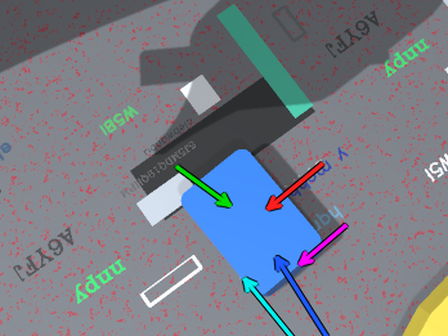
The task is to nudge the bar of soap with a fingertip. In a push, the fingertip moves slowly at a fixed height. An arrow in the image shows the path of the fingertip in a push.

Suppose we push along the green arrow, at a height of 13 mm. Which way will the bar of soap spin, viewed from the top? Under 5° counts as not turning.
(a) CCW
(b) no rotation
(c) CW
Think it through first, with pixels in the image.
The push goes from [177, 167] to [229, 204].
In the image, it goes mostly right.
The center of mass is at [254, 223].
The push's line passes through the center of mass.
Pushing right, through the center of mass, slides it with almost no turn.
Answer: b
